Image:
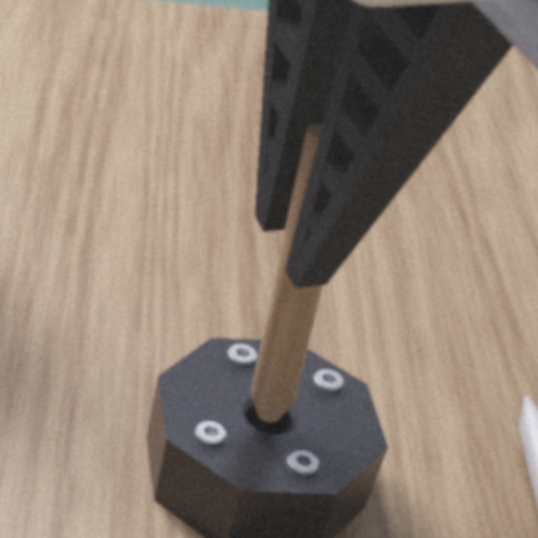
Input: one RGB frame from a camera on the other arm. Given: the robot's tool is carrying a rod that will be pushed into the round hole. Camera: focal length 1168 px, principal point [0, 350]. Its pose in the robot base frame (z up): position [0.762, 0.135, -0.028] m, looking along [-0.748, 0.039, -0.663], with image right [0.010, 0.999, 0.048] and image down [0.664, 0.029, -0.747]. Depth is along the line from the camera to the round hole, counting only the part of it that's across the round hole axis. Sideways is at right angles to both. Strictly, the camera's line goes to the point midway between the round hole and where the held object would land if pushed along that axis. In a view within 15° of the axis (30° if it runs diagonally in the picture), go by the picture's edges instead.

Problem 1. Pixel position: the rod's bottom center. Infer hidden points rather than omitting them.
[268, 415]
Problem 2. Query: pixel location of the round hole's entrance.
[270, 414]
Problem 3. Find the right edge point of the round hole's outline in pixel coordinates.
[293, 420]
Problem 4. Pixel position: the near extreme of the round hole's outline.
[266, 429]
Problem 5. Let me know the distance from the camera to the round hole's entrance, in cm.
23.2 cm
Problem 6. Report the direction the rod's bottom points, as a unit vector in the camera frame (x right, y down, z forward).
[-0.04, 0.80, 0.60]
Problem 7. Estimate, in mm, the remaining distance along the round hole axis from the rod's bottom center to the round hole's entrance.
2.6 mm
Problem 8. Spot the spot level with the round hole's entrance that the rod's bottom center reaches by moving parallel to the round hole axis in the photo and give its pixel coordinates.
[265, 424]
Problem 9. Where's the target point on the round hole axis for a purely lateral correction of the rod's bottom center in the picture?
[273, 404]
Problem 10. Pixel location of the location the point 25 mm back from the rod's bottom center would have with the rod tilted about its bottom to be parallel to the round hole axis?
[297, 313]
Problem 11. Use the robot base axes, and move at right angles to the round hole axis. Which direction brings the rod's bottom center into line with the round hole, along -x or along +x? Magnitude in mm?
-x, 2.9 mm
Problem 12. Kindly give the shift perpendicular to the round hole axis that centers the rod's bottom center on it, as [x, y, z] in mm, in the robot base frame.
[-2.9, 1.5, 0.0]
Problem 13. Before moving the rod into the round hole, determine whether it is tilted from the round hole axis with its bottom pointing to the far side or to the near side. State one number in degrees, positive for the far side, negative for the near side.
-4
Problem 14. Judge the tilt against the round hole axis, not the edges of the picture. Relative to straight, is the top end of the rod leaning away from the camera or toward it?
It leans 4 degrees away from the camera.
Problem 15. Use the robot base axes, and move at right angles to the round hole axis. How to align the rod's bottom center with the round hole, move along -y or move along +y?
+y
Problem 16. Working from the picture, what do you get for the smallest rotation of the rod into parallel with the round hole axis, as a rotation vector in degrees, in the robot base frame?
[-1, 5, 0]
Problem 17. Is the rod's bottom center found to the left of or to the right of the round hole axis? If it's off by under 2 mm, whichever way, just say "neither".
neither
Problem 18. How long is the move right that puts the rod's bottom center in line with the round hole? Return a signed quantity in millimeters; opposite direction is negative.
0.3
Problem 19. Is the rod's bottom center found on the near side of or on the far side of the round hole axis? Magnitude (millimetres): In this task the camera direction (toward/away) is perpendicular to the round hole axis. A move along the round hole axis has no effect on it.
near side, 3.3 mm
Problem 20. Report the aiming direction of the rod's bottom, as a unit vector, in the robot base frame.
[0.08, 0.01, -1.00]
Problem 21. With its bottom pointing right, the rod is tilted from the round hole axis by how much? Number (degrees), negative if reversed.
2
